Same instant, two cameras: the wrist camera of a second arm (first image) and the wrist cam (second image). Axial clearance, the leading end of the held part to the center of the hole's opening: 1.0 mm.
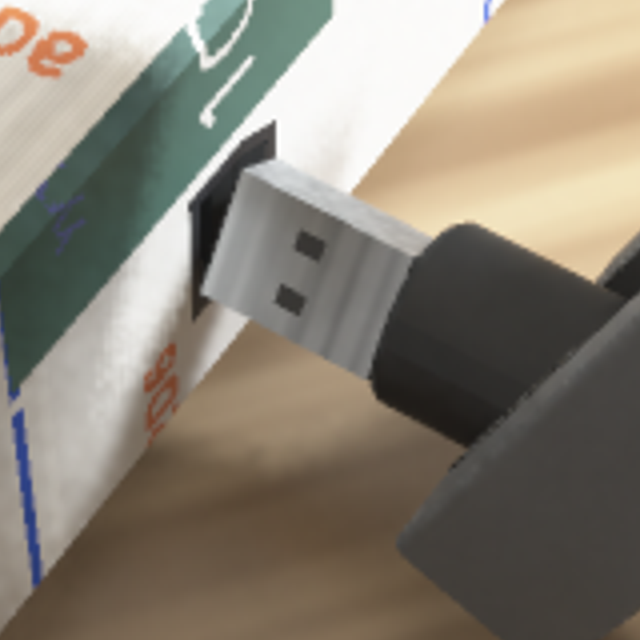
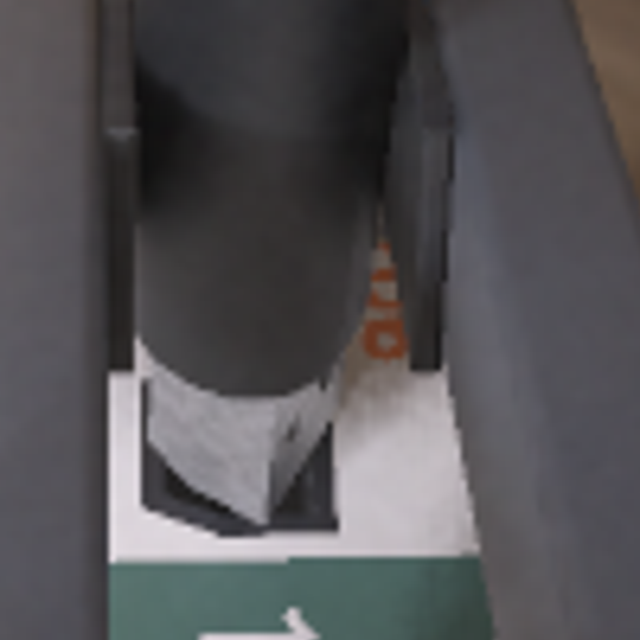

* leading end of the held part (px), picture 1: (246, 219)
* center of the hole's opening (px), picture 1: (233, 212)
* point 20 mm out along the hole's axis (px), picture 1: (531, 346)
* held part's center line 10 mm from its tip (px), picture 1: (389, 293)
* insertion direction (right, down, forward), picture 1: [-0.86, -0.43, 0.28]
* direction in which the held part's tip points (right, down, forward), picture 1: [-0.84, -0.48, 0.27]
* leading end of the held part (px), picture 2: (238, 433)
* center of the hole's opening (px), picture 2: (236, 441)
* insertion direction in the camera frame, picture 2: [0.04, 0.66, 0.75]
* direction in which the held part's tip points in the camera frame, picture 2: [0.00, 0.69, 0.72]
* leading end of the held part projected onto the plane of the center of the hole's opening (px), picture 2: (238, 442)
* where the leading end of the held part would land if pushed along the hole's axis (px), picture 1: (232, 213)
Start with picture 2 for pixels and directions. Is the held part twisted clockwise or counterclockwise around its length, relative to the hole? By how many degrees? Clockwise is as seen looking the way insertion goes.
31.1 degrees clockwise
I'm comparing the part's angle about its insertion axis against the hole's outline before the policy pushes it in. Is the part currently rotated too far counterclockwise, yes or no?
No.
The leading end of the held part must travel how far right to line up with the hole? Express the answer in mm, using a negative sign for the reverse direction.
-0.1
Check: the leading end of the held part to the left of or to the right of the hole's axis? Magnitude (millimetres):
0.1 mm right
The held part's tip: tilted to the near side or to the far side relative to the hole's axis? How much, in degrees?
2.0 degrees to the near side
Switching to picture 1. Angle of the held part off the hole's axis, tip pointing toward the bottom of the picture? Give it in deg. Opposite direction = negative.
-3.0
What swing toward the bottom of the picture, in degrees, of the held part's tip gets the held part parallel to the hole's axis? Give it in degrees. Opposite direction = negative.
3.0
